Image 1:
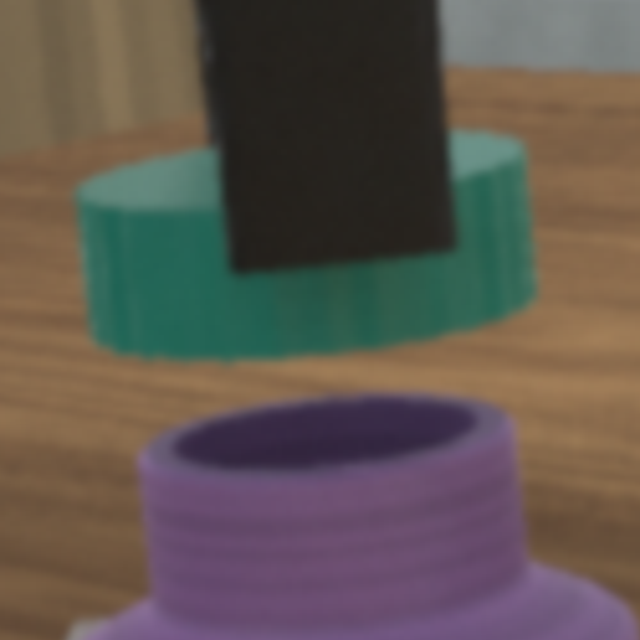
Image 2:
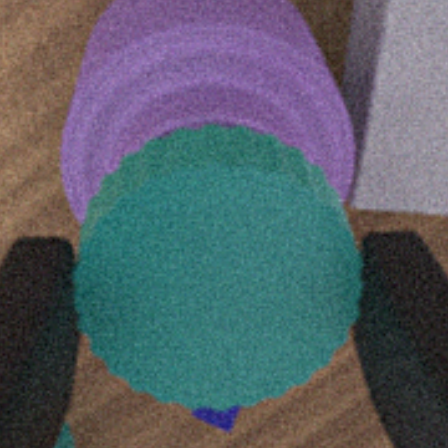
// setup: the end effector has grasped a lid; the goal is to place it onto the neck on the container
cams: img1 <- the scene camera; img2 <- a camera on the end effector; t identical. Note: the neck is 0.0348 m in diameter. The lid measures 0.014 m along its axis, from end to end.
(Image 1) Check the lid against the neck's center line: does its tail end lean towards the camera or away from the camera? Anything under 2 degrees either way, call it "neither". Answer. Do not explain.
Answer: neither
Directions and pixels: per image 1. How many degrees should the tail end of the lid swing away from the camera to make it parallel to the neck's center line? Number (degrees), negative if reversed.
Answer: -0.3
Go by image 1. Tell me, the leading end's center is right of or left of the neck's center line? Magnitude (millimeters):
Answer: 0 mm
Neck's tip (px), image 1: (325, 433)
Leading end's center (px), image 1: (313, 314)
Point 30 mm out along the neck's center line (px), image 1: (293, 109)
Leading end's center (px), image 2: (214, 249)
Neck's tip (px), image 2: (212, 215)
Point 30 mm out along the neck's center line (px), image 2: (220, 317)
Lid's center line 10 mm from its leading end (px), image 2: (217, 283)
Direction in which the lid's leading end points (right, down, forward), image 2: [0.01, -0.39, 0.92]
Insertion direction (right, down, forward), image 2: [0.02, -0.39, 0.92]
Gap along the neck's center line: 11 mm
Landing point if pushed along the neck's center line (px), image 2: (212, 215)
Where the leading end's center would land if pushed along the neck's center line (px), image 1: (325, 433)
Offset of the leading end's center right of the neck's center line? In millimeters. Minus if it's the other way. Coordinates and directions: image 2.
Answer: 0
